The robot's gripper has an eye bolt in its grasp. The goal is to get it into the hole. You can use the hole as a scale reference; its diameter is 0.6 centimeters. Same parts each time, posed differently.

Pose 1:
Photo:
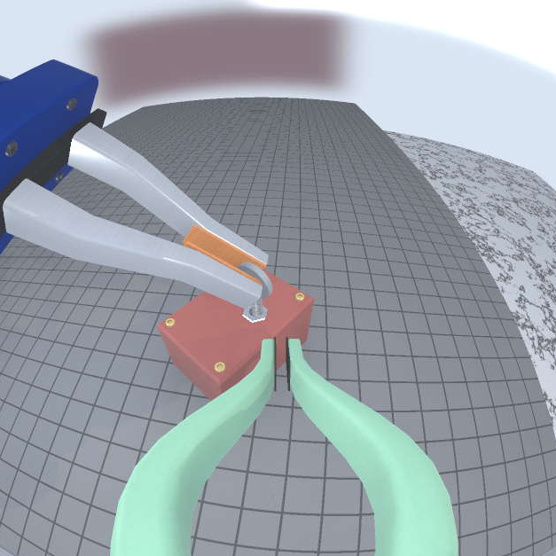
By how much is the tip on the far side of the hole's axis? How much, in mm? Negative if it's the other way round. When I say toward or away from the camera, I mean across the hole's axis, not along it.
-1.0
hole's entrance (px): (255, 311)
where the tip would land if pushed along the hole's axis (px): (257, 313)
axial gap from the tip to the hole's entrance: 0.5 mm

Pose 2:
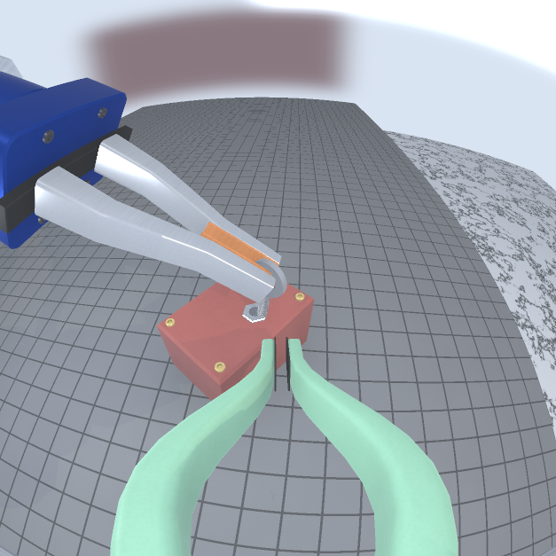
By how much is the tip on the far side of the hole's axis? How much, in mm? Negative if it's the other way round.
-1.4
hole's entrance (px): (255, 311)
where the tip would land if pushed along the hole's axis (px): (261, 313)
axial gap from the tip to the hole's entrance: 0.5 mm

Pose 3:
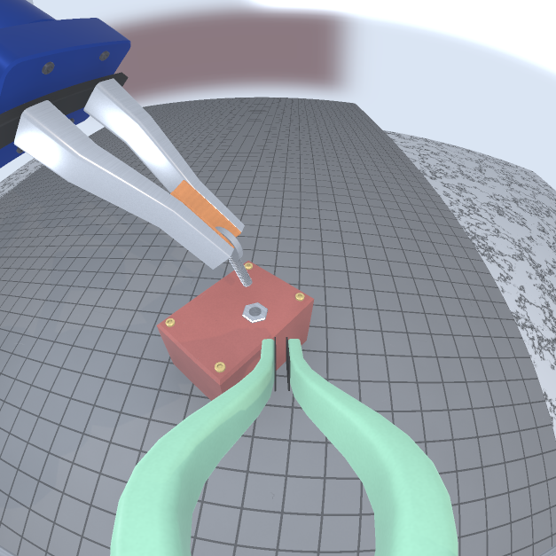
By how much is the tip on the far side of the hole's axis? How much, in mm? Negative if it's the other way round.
9.8
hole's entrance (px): (255, 311)
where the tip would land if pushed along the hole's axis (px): (248, 297)
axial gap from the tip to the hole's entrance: 9.6 mm

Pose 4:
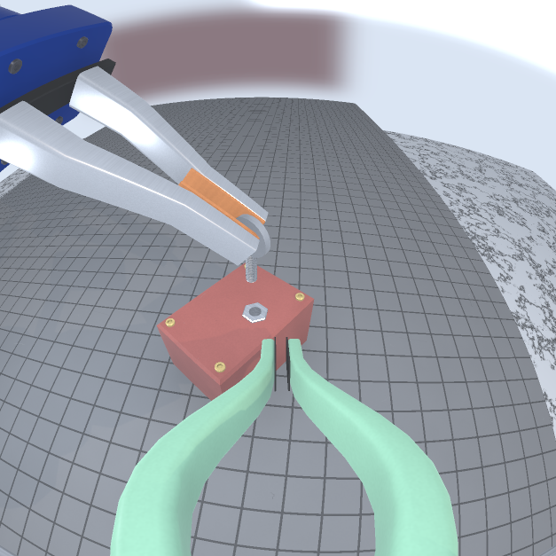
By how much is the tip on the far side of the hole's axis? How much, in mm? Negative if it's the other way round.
0.9
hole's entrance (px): (255, 311)
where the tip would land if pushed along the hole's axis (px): (252, 310)
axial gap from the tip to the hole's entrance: 20.8 mm

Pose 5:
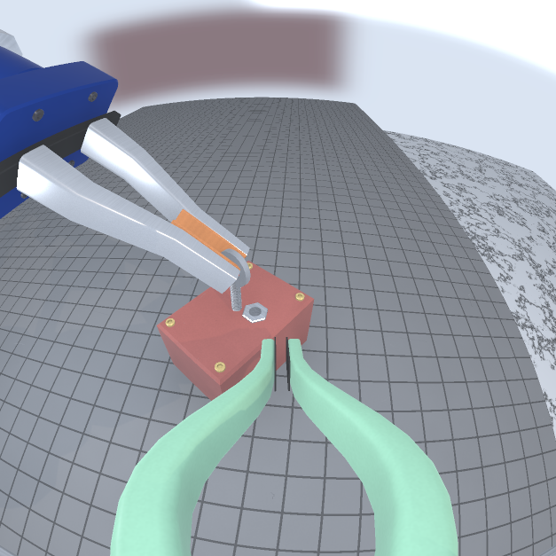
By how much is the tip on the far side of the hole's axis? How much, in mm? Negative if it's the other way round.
2.1
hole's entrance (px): (255, 311)
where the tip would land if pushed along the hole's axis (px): (237, 309)
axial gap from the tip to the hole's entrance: 1.0 mm

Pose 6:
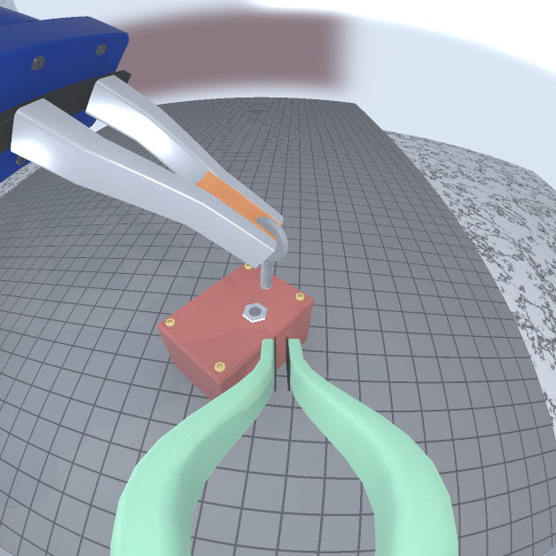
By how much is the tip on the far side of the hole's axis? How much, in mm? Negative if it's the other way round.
-2.9
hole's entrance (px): (255, 311)
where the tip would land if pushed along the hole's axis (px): (265, 316)
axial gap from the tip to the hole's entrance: 20.2 mm

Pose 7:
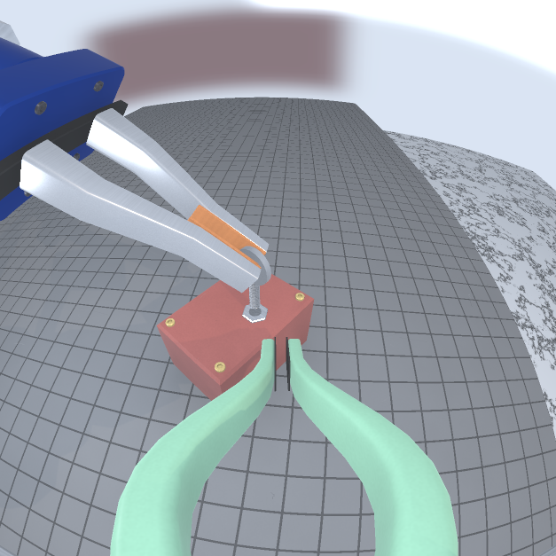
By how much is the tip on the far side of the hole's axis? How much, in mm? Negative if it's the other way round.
0.0
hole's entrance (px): (255, 311)
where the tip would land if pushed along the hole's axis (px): (255, 311)
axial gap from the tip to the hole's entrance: 4.5 mm

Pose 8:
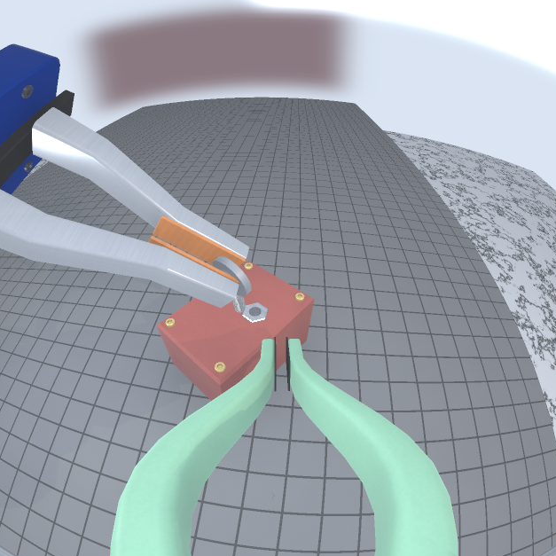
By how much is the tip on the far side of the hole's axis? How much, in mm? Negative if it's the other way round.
-7.3
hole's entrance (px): (255, 311)
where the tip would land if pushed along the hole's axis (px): (241, 324)
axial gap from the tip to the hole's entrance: 11.6 mm
